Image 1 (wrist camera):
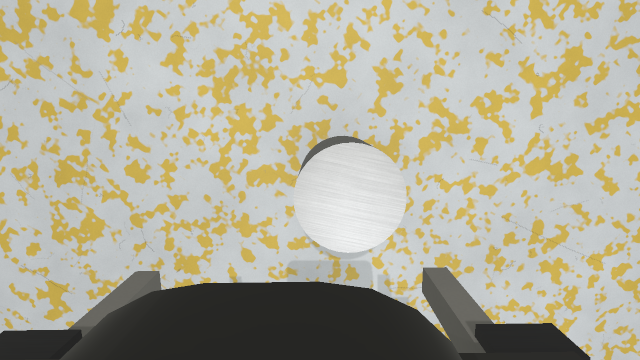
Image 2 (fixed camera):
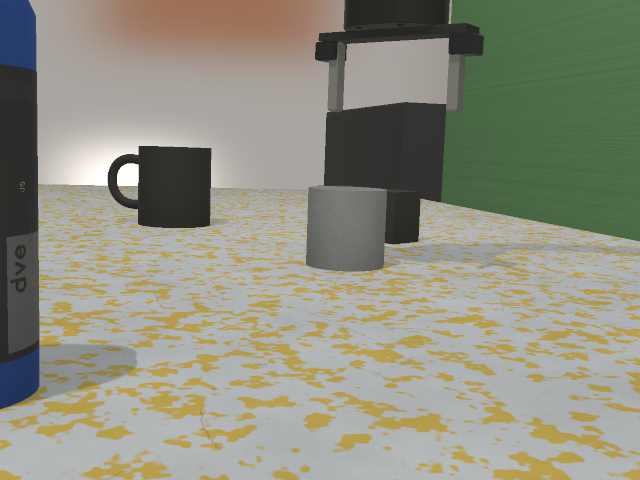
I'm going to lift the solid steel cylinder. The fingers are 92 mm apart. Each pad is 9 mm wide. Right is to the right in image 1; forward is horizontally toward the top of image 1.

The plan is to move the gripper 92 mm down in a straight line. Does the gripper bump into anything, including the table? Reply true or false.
true
